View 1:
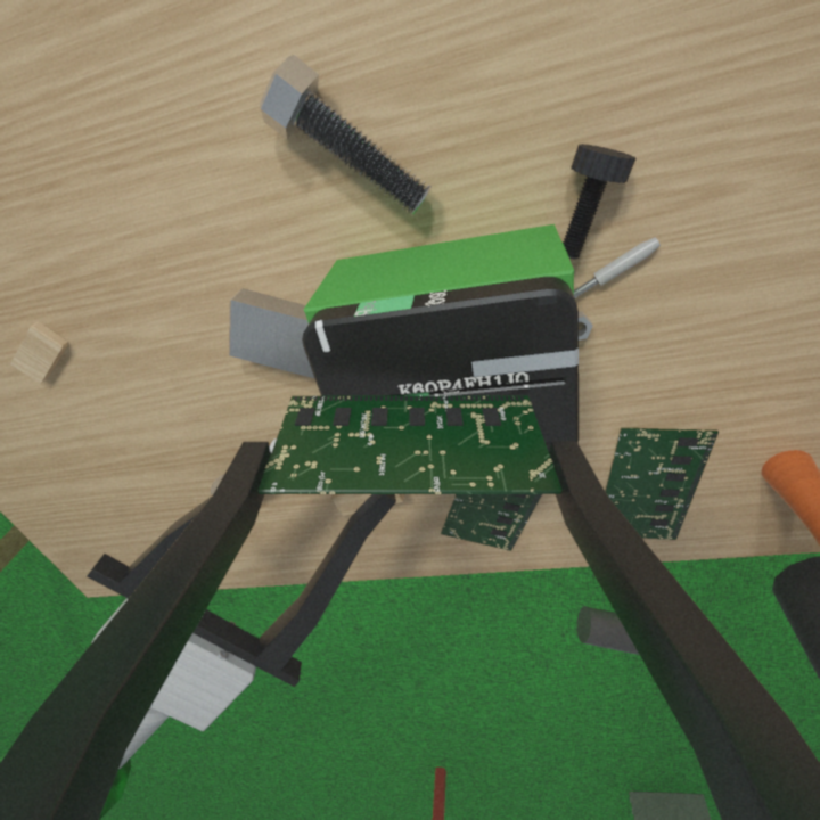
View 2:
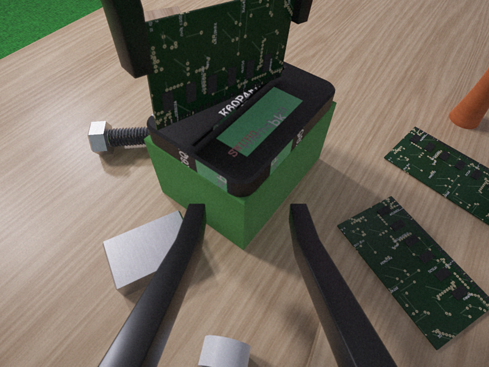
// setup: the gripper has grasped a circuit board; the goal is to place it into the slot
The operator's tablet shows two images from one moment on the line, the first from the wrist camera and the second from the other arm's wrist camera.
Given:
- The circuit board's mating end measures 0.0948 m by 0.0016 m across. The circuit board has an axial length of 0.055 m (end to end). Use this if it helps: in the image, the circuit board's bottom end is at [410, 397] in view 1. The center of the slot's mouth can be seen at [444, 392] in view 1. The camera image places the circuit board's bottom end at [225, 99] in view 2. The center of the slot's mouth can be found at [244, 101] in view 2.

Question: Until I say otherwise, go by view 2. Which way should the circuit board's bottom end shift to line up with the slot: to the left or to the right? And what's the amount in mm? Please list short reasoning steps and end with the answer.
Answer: Leading end at [225, 99], slot at [244, 101]
Gap along the axis ≈ 7.2 mm
Pushed straight in, it lands at [226, 109]
Its miss has a component of 18.2 px to the left
Scale that way ≈ 1.59 px/mm
Offset = 18.2 / 1.59 = 11.4 mm
Answer: 11.4 mm right

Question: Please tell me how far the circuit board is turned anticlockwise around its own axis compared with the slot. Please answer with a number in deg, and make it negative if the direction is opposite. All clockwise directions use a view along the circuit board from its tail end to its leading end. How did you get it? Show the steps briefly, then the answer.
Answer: Across its leading end, its midline runs from [160, 128] to [277, 77]
Matched to the slot, that would run from [171, 136] to [267, 71]
So it's rolled about 11° clockwise
Answer: -11

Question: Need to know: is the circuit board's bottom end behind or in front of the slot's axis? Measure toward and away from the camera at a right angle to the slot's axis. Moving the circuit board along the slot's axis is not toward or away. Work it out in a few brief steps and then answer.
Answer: View 2: leading end at [225, 99], slot at [244, 101]
View 1: leading end at [410, 397], slot at [444, 392]
Let g be the gap along the axis, d the offset away from view 2's camera, and s the offset to the right in view 2
s ≈ -11.4 mm
In view 2 it looks 0.5 mm out along the axis: 0.77 g + 0.64 d + 0.02 s = 0.5
In view 1 it looks 3.2 mm out along the axis: 0.56 g - 0.66 d + 0.5 s = 3.2
Solving: g = 7.1 mm, d = -7.4 mm
Answer: In front

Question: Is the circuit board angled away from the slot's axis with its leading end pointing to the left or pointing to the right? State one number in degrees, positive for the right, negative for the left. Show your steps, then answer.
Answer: Leading end at [225, 99]
50 mm back along its center line: [229, 12]
If it were straight, that would be at [221, 16]
The difference has a component of 7.4 px to the right
At about 2.09 px/mm, that's 7.4 / 2.09 = 3.5 mm
Its tail end leans asin(3.5 / 50) = 4° that way, so its leading end points to the left
Answer: -4

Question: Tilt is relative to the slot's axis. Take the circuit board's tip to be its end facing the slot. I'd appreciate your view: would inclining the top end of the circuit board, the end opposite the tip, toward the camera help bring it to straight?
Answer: Yes

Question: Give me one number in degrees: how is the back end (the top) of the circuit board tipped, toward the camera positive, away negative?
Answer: -5°
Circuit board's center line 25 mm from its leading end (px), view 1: [410, 434]
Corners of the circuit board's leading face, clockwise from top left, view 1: [297, 395], [522, 395], [521, 398], [298, 398]
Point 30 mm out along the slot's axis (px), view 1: [439, 438]
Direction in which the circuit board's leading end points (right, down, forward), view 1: [0.00, -0.57, 0.82]
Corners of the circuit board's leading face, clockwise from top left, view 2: [159, 127], [276, 76], [278, 77], [161, 129]
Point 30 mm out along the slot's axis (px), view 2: [244, 58]
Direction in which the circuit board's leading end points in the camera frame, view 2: [-0.09, 0.65, 0.76]
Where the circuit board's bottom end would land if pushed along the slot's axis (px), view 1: [411, 387]

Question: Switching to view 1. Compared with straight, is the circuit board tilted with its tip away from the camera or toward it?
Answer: It's tilted with its tip away from the camera.
